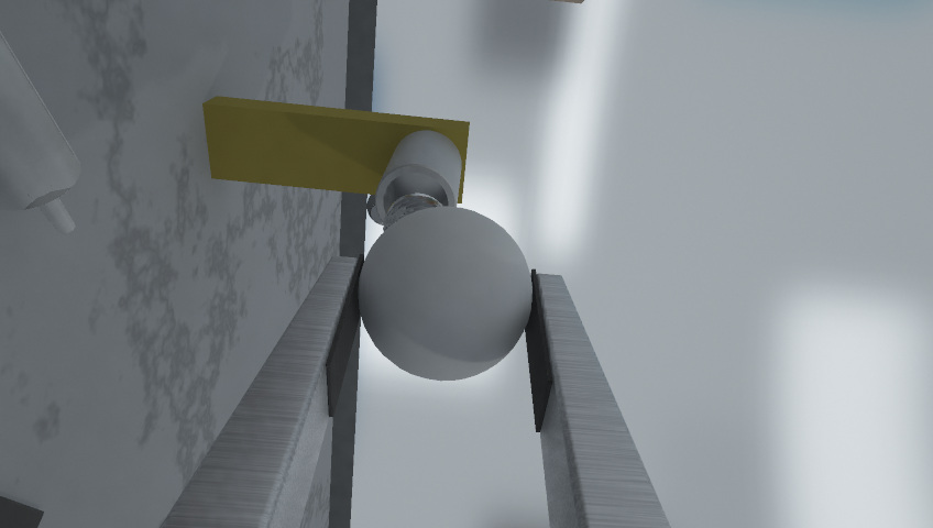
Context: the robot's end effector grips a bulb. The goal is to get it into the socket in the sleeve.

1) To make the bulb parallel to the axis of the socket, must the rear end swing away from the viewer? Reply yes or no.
Yes

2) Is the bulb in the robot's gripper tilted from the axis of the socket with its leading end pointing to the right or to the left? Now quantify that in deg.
Left, 14°

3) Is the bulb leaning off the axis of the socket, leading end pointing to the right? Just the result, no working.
No

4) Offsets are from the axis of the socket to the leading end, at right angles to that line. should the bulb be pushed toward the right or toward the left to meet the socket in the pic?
toward the left

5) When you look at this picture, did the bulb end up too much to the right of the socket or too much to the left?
right

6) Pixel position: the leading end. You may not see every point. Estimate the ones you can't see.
(415, 222)

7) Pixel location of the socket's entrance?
(415, 203)

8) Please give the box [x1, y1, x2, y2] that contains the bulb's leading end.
[385, 194, 444, 250]

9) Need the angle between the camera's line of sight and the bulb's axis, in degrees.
24°

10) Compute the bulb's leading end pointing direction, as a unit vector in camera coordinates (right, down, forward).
[-0.24, -0.43, 0.87]

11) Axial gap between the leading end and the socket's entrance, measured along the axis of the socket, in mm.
13.7 mm

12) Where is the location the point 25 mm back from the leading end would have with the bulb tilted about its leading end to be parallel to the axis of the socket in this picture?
(402, 270)

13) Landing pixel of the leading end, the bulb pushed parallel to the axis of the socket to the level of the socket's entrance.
(420, 202)
